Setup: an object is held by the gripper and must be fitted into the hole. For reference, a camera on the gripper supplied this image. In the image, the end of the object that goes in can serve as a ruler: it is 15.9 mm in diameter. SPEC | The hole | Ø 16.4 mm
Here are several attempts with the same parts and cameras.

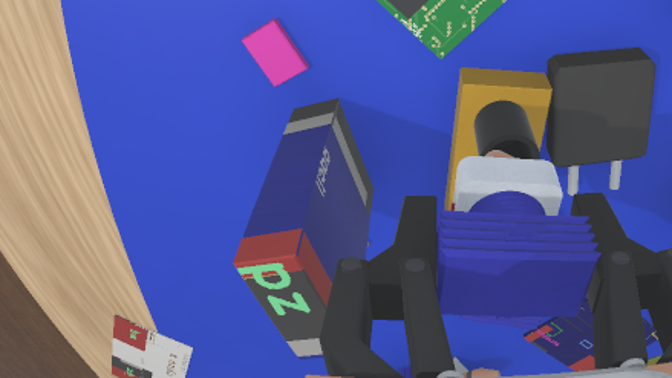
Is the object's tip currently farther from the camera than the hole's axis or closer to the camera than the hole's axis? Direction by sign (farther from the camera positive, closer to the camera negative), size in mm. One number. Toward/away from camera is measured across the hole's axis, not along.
-2.4
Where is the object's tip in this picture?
[495, 158]
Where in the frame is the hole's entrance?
[510, 160]
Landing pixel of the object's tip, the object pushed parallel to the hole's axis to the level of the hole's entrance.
[495, 157]

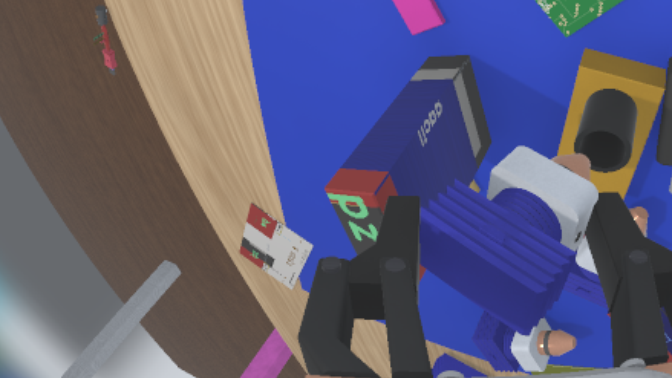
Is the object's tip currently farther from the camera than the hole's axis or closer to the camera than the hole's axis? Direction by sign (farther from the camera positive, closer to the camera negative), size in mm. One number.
-3.0
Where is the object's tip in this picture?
[581, 162]
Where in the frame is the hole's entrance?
[602, 150]
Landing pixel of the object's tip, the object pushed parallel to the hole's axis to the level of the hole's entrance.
[587, 139]

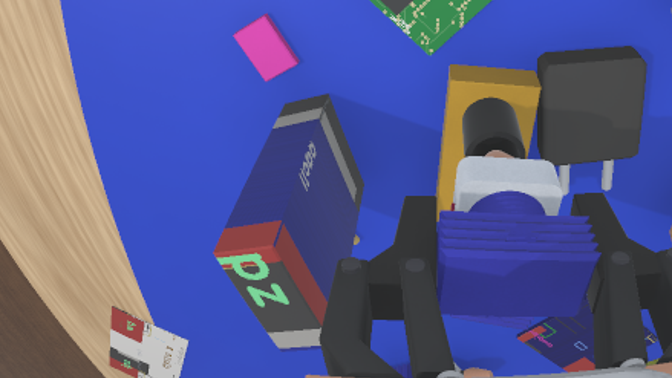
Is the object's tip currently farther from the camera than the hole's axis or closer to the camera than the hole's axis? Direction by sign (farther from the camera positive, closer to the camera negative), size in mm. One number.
0.0
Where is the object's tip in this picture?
[495, 158]
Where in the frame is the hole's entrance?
[495, 157]
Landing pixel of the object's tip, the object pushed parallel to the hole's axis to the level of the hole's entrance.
[495, 157]

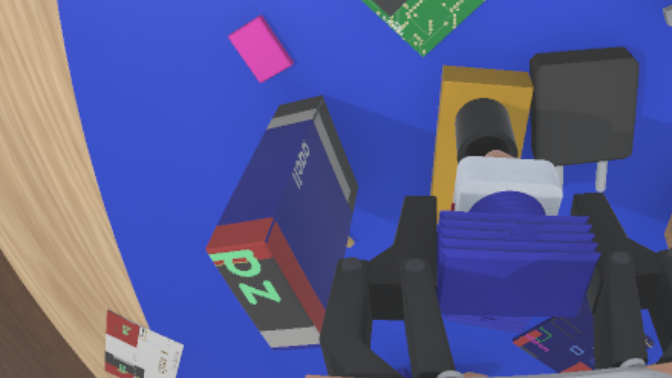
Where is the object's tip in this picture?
[495, 158]
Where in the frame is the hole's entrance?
[487, 157]
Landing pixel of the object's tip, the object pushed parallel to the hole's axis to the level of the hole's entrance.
[495, 156]

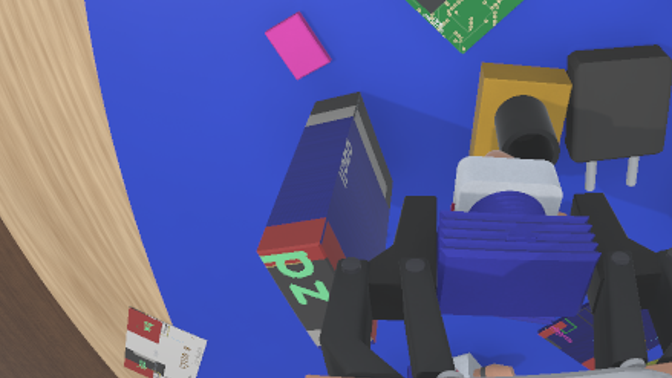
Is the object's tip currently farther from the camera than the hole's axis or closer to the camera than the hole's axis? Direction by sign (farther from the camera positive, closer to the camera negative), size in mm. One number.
-3.2
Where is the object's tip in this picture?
[495, 158]
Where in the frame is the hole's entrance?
[530, 154]
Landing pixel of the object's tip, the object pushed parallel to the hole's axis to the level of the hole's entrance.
[494, 153]

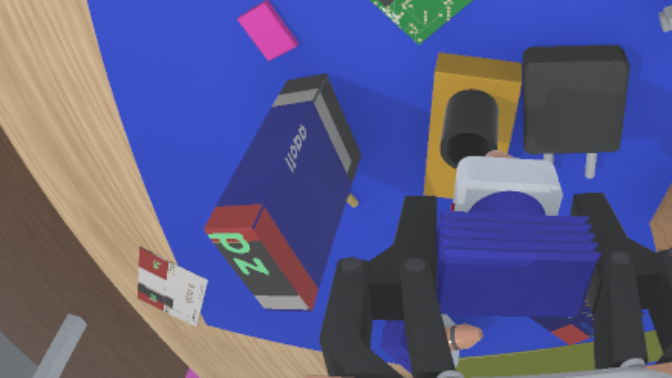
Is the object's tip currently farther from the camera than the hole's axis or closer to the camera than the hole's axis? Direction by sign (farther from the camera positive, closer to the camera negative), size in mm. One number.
-5.8
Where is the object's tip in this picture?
[495, 158]
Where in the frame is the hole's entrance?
[468, 150]
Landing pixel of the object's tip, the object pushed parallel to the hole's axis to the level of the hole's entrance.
[496, 139]

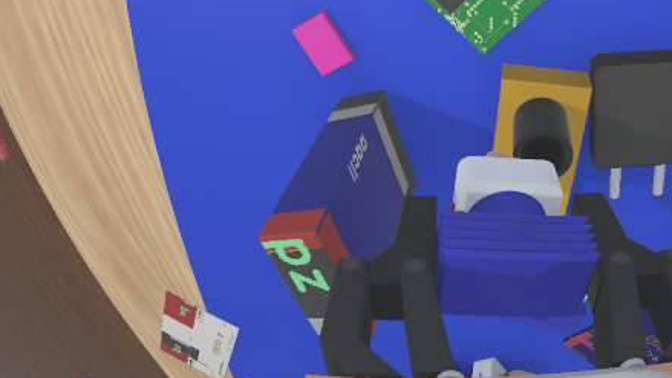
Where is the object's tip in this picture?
[495, 158]
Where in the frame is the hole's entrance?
[542, 156]
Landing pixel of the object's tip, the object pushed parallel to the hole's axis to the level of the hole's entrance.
[495, 156]

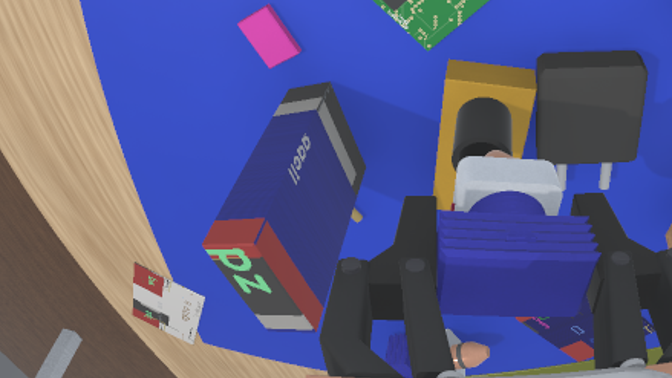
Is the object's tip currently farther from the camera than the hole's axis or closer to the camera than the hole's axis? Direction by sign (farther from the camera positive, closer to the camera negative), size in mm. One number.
-2.0
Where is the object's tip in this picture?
[495, 158]
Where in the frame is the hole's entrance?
[481, 161]
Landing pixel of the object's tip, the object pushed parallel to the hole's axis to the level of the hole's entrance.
[495, 157]
